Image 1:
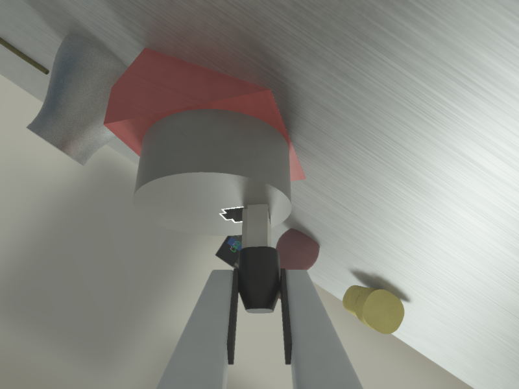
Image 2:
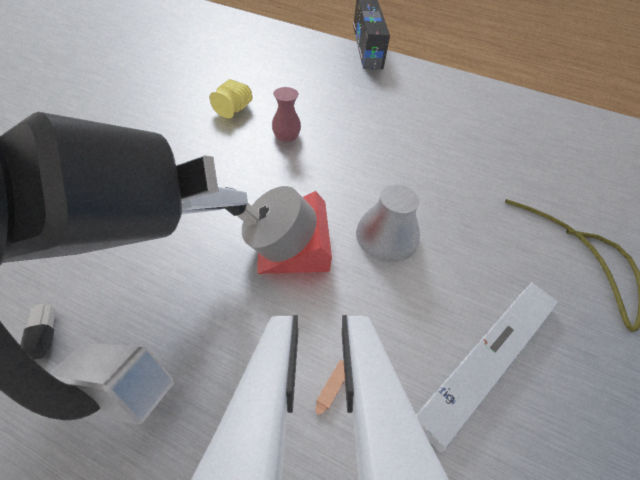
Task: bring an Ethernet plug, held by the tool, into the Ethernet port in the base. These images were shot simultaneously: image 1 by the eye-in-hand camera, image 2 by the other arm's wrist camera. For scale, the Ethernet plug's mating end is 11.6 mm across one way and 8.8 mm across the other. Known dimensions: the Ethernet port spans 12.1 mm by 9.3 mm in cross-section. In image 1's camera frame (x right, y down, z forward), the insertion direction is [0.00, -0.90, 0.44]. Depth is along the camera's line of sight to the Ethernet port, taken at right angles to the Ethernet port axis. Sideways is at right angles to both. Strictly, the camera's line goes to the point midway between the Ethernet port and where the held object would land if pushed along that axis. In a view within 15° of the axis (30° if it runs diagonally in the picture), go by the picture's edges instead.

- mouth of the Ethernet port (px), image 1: (239, 214)
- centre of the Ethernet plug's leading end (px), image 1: (259, 210)
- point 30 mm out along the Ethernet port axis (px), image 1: (236, 302)
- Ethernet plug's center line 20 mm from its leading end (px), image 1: (259, 268)
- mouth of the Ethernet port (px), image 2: (262, 212)
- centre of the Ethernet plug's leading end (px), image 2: (253, 218)
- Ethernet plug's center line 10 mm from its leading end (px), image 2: (244, 211)
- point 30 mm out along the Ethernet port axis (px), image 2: (235, 188)
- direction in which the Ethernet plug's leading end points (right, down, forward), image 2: [0.51, 0.49, 0.70]
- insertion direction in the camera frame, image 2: [0.51, 0.49, 0.70]
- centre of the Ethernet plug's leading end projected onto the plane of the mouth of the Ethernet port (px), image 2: (253, 218)
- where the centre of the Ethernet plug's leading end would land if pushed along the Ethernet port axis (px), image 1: (259, 210)

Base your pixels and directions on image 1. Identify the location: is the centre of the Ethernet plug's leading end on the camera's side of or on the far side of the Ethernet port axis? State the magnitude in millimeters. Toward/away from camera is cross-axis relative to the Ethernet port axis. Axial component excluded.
4.4 mm to the camera's side

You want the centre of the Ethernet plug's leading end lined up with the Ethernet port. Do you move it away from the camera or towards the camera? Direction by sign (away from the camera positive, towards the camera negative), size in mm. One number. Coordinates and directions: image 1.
4.4

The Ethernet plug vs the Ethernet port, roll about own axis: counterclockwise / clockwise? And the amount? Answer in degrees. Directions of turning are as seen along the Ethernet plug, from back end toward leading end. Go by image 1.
9 deg clockwise

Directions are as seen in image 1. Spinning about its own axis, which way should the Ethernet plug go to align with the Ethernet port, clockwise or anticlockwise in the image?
It should go anticlockwise.

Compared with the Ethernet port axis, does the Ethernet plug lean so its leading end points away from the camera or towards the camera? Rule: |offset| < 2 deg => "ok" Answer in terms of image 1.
ok

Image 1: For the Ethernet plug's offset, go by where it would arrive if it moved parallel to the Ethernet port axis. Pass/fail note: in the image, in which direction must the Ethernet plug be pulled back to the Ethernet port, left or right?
Left

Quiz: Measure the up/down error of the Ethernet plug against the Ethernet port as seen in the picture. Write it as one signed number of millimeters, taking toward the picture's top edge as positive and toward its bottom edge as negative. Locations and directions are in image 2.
-7.8 mm

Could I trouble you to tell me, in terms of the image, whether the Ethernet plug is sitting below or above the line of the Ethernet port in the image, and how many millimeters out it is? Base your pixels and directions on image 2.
Below, 7.8 mm
